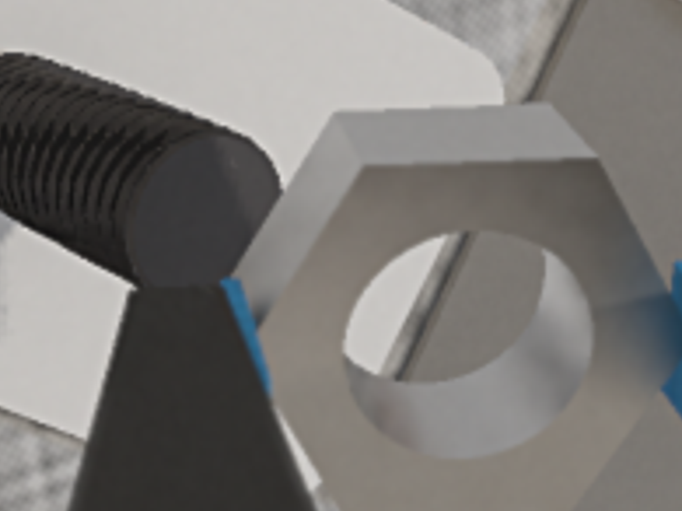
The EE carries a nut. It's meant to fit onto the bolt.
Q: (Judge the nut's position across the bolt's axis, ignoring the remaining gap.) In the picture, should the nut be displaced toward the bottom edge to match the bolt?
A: Yes
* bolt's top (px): x=208, y=220
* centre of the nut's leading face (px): x=430, y=279
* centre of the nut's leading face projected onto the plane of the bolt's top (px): x=210, y=184
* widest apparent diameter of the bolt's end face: 172 px
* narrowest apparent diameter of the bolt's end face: 140 px
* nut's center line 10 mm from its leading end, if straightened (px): x=518, y=317
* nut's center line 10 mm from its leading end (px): x=457, y=328
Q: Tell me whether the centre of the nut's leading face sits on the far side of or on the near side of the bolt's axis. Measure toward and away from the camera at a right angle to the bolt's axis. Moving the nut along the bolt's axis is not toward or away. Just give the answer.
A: near side
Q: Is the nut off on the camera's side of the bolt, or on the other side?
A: the camera's side
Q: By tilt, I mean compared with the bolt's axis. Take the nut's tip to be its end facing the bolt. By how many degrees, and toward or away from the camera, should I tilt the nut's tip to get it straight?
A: 22 degrees, toward the camera.
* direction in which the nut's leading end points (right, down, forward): [0.06, -0.41, 0.91]
